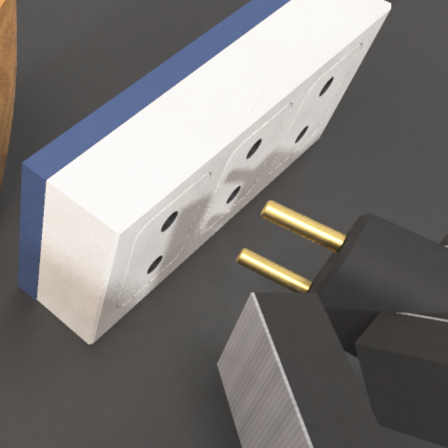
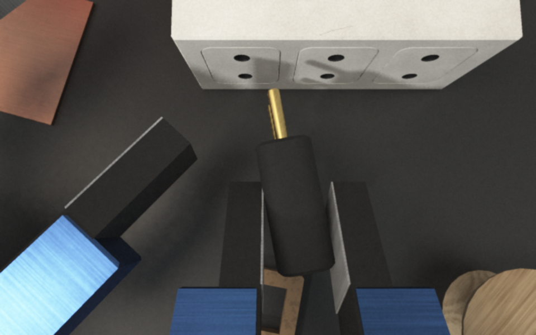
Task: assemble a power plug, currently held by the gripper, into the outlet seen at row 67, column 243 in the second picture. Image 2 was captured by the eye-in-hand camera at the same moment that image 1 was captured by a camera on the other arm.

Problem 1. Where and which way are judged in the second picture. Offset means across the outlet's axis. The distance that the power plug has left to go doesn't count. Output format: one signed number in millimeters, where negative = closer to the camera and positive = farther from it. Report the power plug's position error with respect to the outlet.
-9.8
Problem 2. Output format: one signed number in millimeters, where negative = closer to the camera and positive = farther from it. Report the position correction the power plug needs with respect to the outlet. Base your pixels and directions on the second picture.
9.8
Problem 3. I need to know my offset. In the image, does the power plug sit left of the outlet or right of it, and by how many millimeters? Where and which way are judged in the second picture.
Right of it, 11.6 mm
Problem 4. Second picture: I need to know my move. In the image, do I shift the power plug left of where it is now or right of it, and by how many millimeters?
Left of it, 11.6 mm
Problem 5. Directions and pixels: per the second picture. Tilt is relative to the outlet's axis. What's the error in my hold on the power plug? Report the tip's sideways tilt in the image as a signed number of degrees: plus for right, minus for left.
-10°
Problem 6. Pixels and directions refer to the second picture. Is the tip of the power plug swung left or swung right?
It's swung left.
